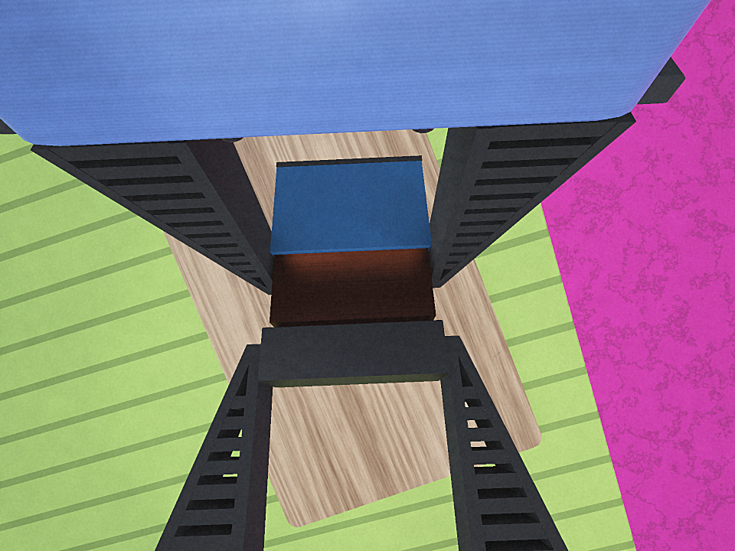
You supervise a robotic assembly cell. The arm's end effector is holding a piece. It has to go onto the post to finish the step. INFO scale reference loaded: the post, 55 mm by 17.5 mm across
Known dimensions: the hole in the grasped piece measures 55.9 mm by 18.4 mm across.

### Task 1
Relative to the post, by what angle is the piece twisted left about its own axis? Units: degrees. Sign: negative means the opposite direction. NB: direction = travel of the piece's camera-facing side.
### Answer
0
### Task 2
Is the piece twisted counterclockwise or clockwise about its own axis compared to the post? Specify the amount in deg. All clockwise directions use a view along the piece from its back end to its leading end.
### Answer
0 deg
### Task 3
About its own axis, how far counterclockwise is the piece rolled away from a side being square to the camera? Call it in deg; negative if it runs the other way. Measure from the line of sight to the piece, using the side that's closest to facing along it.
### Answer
3
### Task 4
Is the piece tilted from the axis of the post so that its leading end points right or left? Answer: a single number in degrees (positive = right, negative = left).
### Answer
0
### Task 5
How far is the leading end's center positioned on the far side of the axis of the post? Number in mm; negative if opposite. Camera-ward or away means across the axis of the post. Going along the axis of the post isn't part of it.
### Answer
0
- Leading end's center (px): [354, 331]
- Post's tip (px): [354, 325]
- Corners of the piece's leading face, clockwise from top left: [262, 327], [442, 319], [433, 335], [278, 341]
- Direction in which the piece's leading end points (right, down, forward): [-0.04, -0.92, 0.39]
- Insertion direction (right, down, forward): [-0.04, -0.92, 0.39]
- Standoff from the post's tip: 2 mm
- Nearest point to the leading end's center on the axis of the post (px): [354, 331]
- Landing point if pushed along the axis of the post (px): [354, 325]
